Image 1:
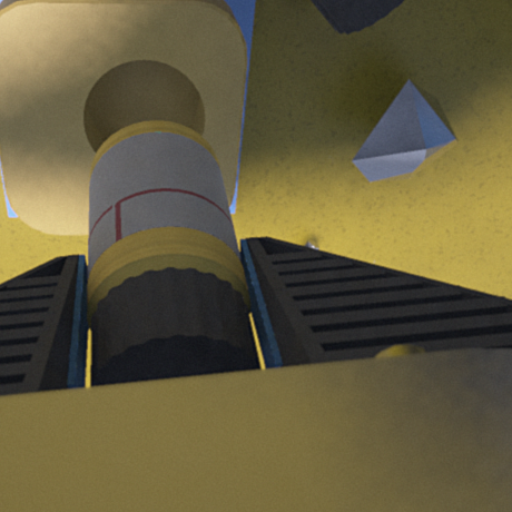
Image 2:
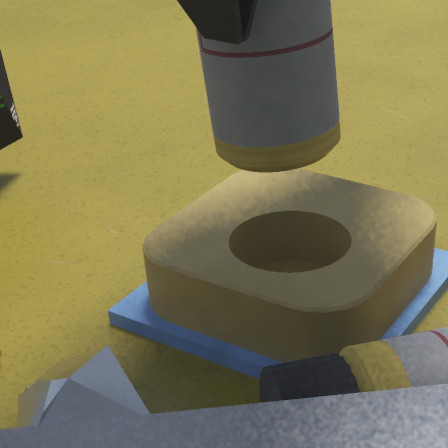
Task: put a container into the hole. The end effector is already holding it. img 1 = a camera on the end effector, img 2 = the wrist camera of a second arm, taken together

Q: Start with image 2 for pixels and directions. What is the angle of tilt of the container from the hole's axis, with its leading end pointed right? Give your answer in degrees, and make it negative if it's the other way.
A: 5
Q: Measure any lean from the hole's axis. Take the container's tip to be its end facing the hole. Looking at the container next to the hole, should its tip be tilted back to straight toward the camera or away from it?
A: Its tip should be tilted back away from the camera.
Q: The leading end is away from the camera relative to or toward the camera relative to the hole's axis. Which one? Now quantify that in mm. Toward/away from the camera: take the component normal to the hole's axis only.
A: 0 mm
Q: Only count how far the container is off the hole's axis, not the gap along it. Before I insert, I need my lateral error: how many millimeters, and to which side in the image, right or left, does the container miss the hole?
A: 2 mm, left
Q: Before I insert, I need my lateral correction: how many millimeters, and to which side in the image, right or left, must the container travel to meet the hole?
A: 2 mm, right
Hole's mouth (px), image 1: (144, 121)
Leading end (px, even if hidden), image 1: (154, 173)
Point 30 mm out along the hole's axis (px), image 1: (151, 194)
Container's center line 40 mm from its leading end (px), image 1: (171, 332)
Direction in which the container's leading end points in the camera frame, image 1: [-0.09, -0.72, 0.69]
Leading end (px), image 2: (279, 151)
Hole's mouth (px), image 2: (290, 239)
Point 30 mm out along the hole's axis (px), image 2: (287, 100)
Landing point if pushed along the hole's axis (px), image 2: (281, 240)
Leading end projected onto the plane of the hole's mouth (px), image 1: (150, 127)
